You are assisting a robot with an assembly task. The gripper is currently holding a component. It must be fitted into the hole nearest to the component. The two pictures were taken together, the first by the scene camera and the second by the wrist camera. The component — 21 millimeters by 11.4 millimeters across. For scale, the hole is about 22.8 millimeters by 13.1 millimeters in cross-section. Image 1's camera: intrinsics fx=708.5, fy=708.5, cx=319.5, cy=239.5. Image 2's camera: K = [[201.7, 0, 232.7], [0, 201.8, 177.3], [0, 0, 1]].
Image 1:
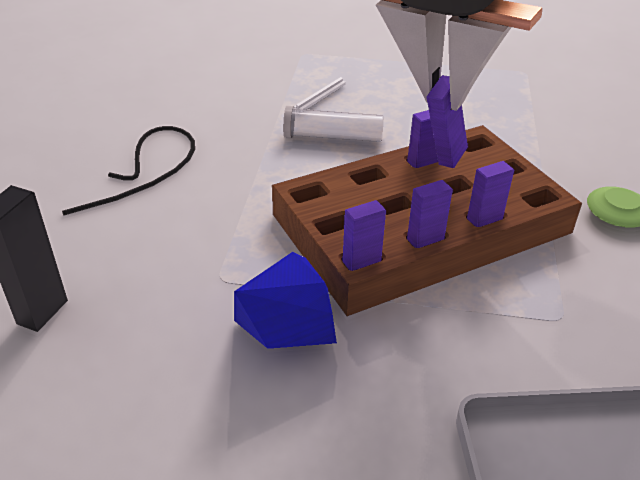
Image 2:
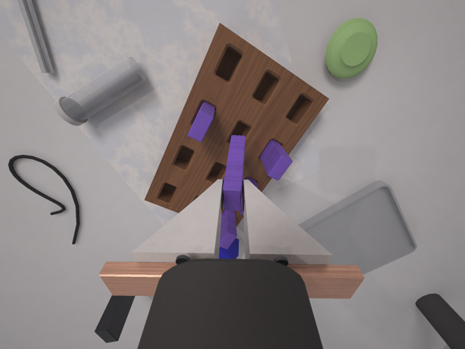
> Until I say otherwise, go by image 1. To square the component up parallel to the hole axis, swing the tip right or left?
left
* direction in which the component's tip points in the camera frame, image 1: [0.25, 0.62, 0.74]
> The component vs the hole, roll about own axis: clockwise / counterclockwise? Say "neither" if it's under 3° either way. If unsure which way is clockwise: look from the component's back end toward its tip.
counterclockwise
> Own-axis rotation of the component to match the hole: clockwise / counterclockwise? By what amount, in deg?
clockwise, 29°
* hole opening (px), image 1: (453, 185)
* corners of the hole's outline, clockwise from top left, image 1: (433, 184), (461, 175), (472, 186), (444, 194)
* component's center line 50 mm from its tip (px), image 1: (443, 97)
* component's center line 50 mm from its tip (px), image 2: (233, 191)
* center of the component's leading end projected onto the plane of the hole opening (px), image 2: (236, 137)
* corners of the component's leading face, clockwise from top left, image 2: (232, 135), (244, 136), (243, 155), (232, 154)
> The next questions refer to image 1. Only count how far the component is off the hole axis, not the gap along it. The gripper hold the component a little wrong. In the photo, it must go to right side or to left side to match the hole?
Right side
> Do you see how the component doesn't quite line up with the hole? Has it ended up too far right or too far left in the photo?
It's ended up too far left.
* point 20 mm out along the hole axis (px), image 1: (457, 160)
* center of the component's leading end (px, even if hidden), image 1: (453, 156)
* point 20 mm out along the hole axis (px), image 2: (241, 142)
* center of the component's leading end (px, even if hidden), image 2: (238, 145)
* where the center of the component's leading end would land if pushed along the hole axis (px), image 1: (448, 185)
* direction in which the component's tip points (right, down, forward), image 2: [0.08, -0.70, 0.70]
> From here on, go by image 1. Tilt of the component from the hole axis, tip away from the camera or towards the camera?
away
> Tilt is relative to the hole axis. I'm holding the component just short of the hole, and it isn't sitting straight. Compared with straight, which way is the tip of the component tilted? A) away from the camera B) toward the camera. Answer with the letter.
A
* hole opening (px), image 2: (239, 135)
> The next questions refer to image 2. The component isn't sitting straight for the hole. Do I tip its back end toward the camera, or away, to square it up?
Toward
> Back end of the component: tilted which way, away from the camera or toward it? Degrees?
Away from the camera, 14°
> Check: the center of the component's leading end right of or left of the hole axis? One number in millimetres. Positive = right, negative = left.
-3
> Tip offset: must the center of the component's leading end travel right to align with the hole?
yes
